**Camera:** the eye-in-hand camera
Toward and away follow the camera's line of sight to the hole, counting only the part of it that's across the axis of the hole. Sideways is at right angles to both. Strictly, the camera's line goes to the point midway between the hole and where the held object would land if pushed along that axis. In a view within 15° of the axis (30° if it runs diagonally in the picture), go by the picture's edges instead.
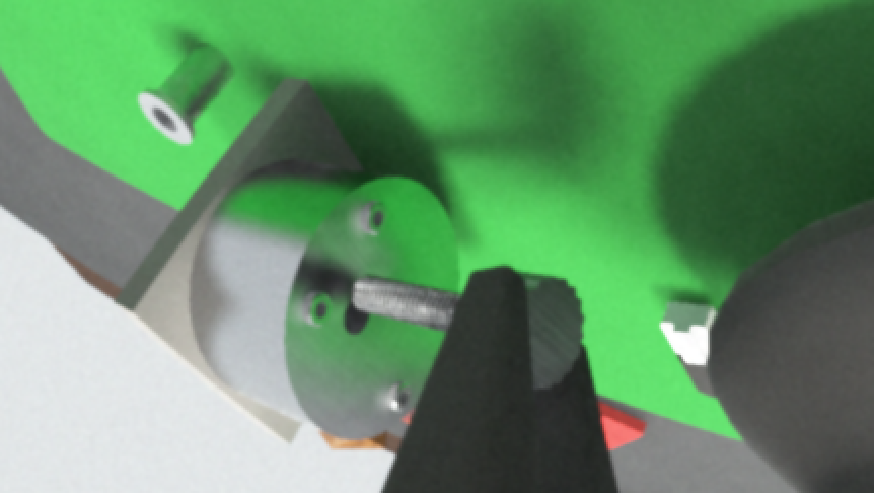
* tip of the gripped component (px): [366, 292]
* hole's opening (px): [356, 316]
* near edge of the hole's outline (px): [344, 312]
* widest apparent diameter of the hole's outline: 39 px
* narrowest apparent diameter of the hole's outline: 25 px
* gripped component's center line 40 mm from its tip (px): [508, 324]
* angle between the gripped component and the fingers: 67.3°
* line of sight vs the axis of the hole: 50.9°
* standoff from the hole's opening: 2.6 mm
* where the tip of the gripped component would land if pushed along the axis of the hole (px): [357, 289]
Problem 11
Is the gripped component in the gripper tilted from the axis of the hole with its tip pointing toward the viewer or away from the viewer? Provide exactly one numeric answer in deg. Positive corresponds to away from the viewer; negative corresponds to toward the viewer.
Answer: 12.5
